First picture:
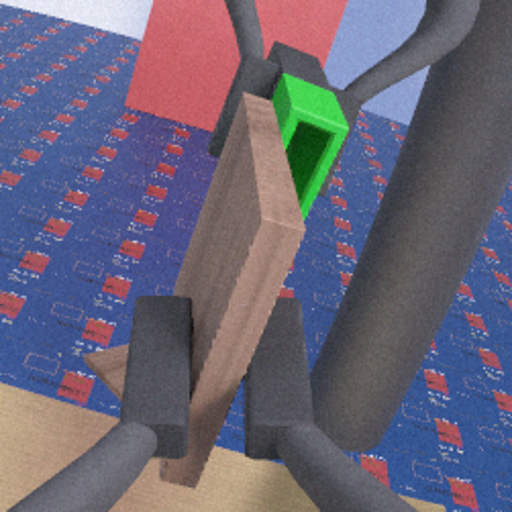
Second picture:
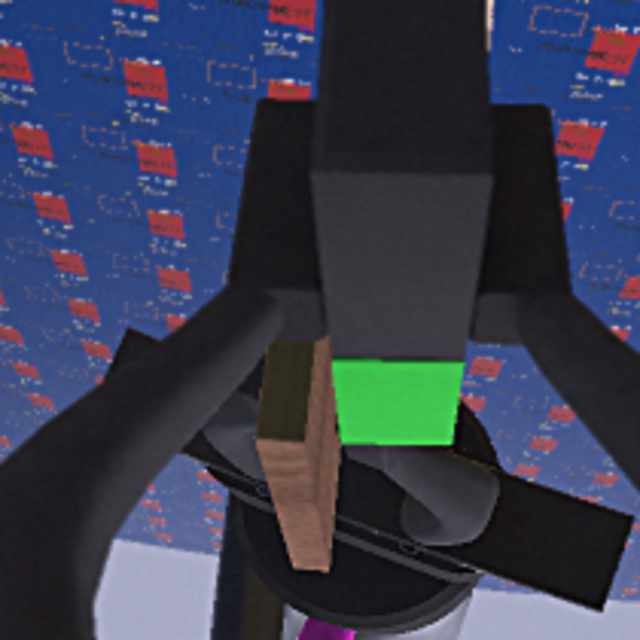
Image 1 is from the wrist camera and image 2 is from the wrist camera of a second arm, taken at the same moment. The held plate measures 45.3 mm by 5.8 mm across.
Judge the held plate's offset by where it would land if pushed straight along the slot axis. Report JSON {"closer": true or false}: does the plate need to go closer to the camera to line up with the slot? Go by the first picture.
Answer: {"closer": false}
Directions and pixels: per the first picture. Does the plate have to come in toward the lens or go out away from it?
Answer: out
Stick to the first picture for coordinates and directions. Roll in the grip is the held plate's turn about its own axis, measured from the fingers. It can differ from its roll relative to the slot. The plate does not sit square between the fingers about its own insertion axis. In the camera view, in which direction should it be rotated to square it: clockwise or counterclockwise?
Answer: Counterclockwise
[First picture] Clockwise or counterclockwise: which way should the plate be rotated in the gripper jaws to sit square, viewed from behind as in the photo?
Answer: Counterclockwise
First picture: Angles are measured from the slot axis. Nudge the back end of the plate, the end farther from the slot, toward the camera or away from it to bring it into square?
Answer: Away from it
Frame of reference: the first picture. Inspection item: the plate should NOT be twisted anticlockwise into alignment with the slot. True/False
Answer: True
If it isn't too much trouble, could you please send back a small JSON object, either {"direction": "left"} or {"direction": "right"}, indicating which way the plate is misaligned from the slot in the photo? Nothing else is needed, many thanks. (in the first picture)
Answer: {"direction": "left"}
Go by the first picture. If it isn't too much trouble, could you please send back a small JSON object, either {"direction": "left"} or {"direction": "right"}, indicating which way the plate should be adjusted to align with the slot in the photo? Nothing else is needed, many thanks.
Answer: {"direction": "right"}
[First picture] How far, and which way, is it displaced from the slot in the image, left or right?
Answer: 9.9 mm left
